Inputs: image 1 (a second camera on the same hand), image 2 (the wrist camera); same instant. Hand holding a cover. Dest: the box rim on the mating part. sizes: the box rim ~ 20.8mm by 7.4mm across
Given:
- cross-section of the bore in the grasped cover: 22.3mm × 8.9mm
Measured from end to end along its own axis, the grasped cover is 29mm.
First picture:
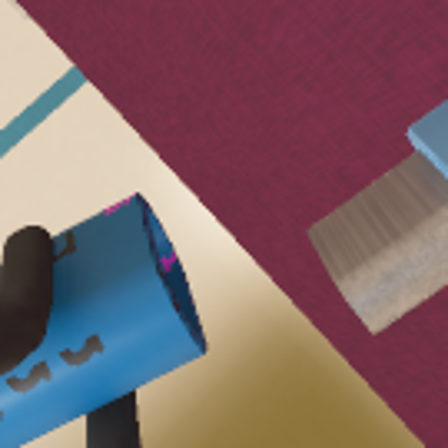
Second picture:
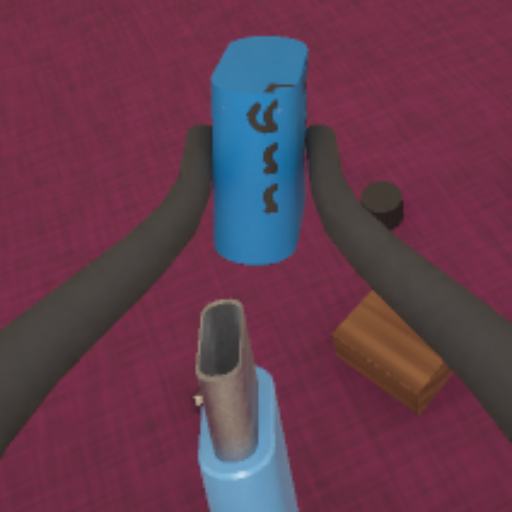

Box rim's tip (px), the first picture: (338, 279)
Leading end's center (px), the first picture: (171, 267)
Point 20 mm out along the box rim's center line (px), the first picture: (194, 382)
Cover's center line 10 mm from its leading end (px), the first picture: (97, 305)
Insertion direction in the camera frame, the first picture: [0.78, -0.60, -0.17]
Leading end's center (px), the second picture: (261, 222)
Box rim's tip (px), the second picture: (220, 337)
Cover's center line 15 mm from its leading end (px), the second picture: (261, 140)
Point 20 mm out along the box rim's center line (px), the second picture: (198, 232)
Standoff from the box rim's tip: 15 mm
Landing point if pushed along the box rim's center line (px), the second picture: (275, 297)
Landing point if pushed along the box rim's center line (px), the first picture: (275, 192)

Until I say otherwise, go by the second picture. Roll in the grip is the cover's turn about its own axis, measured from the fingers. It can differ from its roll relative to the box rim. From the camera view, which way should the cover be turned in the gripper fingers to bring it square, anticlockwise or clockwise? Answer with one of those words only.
anticlockwise

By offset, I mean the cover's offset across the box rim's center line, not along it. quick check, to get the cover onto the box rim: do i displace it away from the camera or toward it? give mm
toward the camera, 7 mm

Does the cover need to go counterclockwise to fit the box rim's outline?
Yes

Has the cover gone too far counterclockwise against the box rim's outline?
No

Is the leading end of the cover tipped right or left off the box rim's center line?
Left

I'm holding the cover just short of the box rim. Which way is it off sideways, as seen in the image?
Right.
